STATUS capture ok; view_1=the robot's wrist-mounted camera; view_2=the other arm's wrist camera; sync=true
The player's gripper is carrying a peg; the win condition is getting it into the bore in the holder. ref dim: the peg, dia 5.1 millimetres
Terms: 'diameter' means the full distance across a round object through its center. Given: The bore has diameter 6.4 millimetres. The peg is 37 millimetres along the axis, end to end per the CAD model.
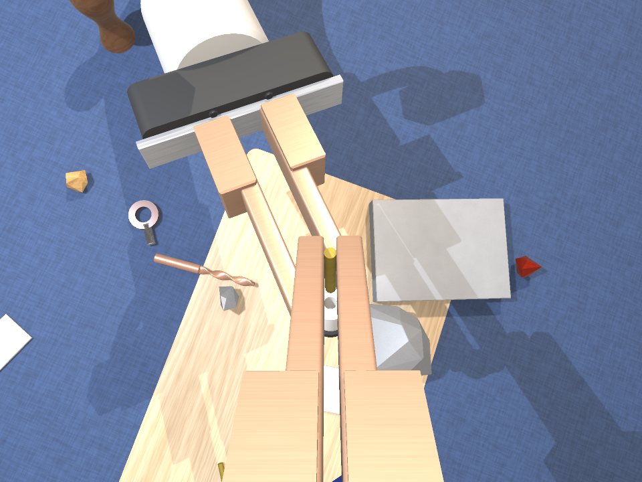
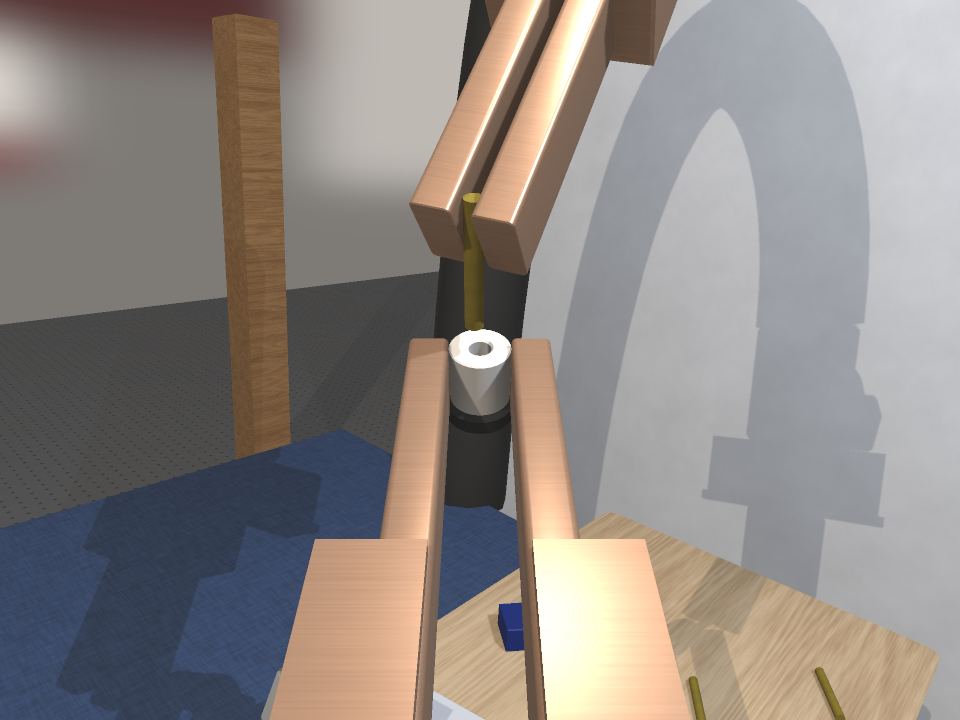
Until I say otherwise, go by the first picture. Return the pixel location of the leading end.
(330, 288)
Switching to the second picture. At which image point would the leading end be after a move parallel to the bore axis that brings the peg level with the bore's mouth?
(474, 354)
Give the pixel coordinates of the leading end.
(474, 325)
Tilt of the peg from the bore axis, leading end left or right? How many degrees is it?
0 degrees
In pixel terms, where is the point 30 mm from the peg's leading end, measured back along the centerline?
(473, 224)
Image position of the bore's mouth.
(480, 347)
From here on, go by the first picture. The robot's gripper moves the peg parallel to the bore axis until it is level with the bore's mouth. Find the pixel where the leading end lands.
(330, 295)
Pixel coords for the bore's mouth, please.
(330, 302)
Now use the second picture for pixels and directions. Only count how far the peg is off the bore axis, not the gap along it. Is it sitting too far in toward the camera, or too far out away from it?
Too far in toward the camera
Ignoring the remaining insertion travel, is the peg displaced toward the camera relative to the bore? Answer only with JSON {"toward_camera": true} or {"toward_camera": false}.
{"toward_camera": true}
